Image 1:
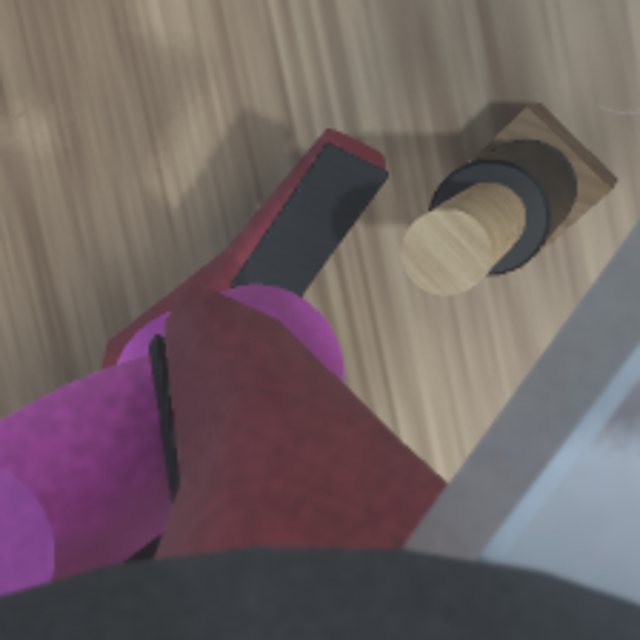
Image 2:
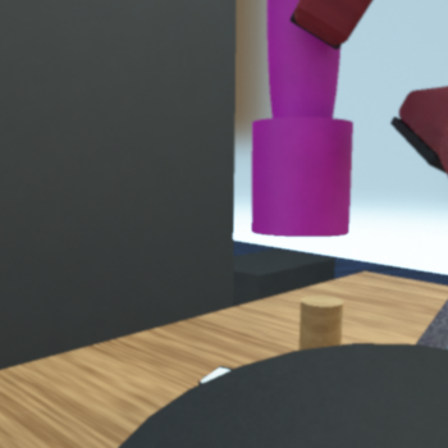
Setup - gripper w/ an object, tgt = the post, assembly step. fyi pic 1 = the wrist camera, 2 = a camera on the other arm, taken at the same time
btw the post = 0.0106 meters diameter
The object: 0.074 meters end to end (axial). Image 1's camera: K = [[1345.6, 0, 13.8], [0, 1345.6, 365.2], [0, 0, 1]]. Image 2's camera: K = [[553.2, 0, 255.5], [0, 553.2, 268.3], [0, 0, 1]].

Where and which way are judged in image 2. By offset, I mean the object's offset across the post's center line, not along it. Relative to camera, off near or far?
Near
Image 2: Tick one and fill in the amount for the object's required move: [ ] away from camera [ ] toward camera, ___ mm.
Away from camera, 20 mm
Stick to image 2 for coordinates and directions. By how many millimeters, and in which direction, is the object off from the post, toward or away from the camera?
20 mm toward the camera
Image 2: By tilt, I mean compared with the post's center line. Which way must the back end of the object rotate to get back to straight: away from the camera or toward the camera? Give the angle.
Toward the camera, 3.1°
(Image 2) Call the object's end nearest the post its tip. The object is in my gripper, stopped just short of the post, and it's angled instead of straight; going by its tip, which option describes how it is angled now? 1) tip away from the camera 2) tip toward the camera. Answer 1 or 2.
2
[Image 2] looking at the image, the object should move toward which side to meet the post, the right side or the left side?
the right side
